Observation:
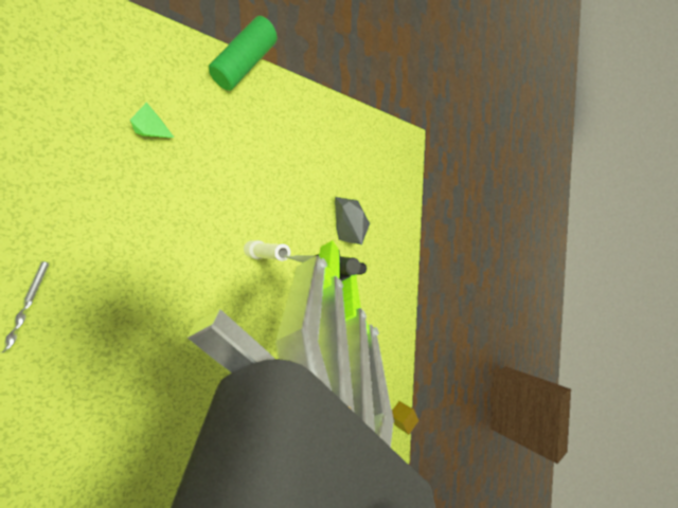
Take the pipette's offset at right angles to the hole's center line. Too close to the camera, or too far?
Too close.
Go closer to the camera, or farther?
Farther.
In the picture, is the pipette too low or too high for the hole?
It's too low in the picture.
